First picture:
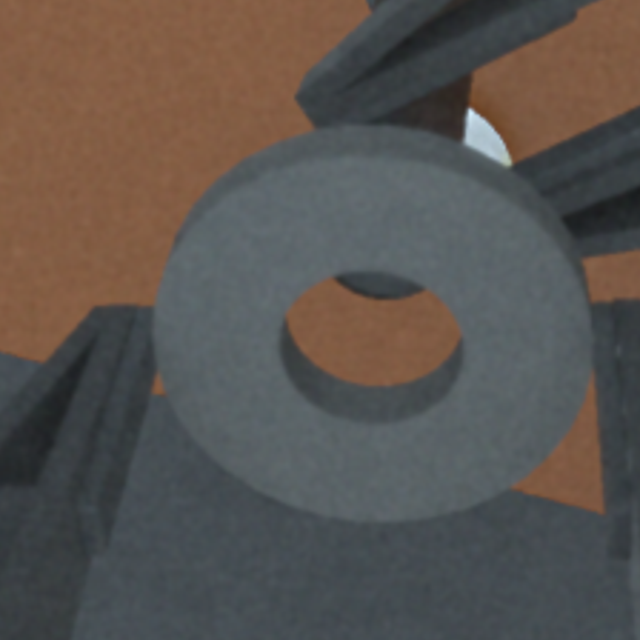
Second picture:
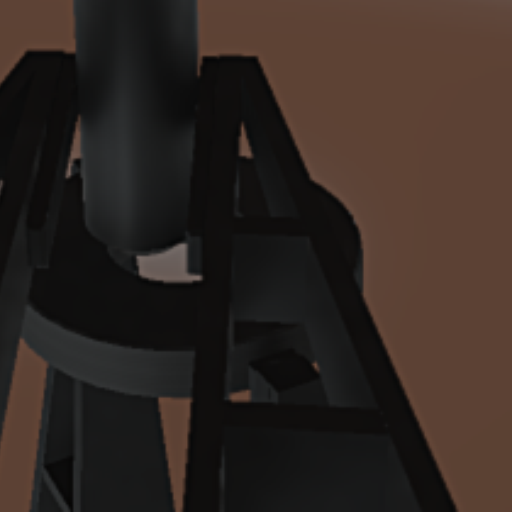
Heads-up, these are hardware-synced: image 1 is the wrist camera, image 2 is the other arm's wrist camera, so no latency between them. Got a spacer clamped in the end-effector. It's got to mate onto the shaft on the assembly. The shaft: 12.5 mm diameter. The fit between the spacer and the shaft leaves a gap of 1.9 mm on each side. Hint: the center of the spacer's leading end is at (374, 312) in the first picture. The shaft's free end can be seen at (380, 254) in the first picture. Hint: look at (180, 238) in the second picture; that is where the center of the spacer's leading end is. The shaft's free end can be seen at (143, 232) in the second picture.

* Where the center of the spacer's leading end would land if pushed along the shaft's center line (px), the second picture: (180, 218)
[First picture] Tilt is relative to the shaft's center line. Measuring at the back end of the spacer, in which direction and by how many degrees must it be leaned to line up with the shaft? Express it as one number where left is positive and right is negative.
+2°
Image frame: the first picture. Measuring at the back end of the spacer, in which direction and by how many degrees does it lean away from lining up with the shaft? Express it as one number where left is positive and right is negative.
-2°
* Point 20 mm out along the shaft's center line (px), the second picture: (149, 384)
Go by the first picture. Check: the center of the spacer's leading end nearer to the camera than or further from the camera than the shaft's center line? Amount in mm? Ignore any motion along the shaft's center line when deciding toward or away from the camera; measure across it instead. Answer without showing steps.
Further, 4.6 mm
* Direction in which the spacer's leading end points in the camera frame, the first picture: [0.09, -0.47, 0.88]
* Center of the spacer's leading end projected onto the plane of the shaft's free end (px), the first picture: (377, 297)
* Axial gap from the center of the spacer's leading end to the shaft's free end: 2.5 mm
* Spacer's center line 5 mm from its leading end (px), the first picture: (371, 344)
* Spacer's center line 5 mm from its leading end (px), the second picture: (182, 278)
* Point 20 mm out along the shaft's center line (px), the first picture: (355, 384)
